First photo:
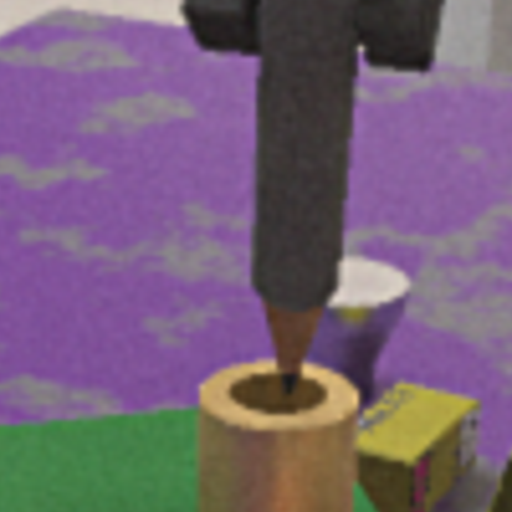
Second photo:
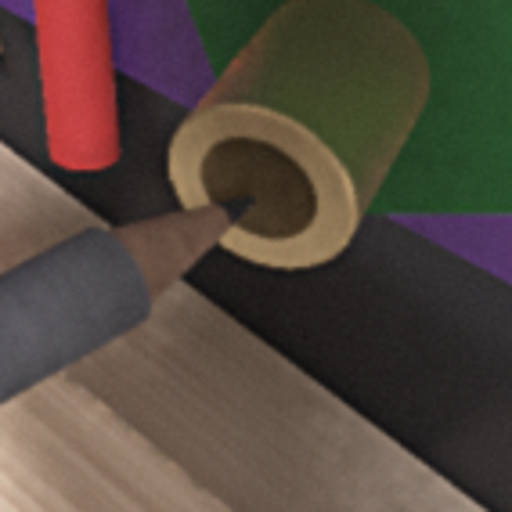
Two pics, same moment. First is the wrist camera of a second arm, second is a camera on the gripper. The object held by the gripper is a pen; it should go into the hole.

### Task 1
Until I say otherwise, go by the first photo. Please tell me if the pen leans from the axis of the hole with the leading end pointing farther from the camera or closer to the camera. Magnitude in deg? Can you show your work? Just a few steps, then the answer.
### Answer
If it were straight, the pen would be seen about 65° from end-on
It's seen about 42° from end-on
Its rear end leans 65 - 42 = 23° closer to the camera, so its leading end points farther from the camera
=> Farther, 23°

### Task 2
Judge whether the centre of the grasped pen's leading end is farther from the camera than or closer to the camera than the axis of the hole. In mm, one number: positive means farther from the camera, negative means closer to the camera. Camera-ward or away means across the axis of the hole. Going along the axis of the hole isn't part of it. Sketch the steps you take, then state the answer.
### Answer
The first photo: leading end at (288, 392), hole at (278, 392)
The second photo: leading end at (251, 198), hole at (257, 188)
Let g be the gap along the axis, d the offset away from the first photo's camera, and s the offset to the right in the first photo
s ≈ 1.2 mm
In the first photo it looks 0.1 mm out along the axis: 0.91 g + 0.42 d = 0.1
In the second photo it looks 0.1 mm across the axis (right is positive): 0.87 d + 0.49 s = 0.1
Solving: g = 0.4 mm, d = -0.6 mm
=> -0.6

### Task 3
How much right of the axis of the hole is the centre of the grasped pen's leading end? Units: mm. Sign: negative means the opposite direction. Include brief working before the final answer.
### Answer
Leading end at (288, 392), hole at (278, 392)
Gap along the axis ≈ 0.4 mm
Pushed straight in, it lands at (288, 394)
Its miss has a component of 10.0 px right
Scale that way ≈ 8.34 px/mm
Offset = 10.0 / 8.34 = 1.2 mm
=> 1.2

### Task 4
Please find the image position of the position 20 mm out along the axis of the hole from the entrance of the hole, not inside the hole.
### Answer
(282, 234)

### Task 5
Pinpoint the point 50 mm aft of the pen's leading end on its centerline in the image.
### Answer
(308, 59)

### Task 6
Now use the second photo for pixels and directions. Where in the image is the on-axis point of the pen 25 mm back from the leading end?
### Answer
(67, 300)

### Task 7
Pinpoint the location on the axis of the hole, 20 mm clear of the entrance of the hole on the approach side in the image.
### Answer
(183, 296)

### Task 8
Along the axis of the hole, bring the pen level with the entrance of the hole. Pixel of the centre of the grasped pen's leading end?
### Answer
(253, 197)
